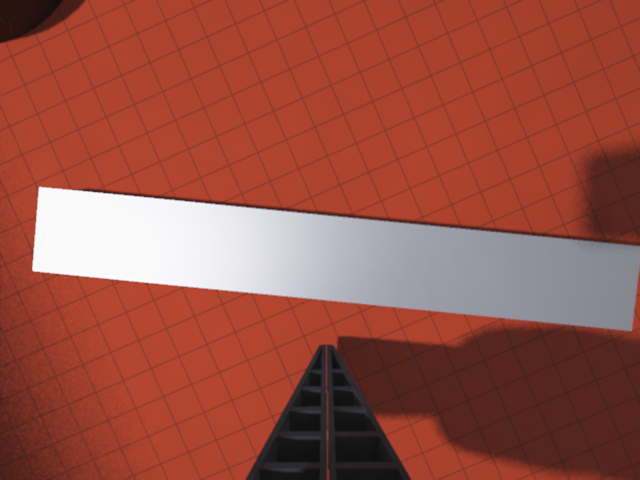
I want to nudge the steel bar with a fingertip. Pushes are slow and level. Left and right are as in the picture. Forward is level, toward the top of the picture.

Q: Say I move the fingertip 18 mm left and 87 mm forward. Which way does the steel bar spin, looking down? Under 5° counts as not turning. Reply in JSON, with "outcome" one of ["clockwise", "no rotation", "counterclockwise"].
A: {"outcome": "clockwise"}

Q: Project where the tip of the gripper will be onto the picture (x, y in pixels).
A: (282, 141)

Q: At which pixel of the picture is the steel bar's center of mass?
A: (332, 257)

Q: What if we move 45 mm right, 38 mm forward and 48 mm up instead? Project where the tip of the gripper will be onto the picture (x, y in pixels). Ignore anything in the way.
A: (504, 286)

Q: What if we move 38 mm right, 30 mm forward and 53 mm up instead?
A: (486, 322)
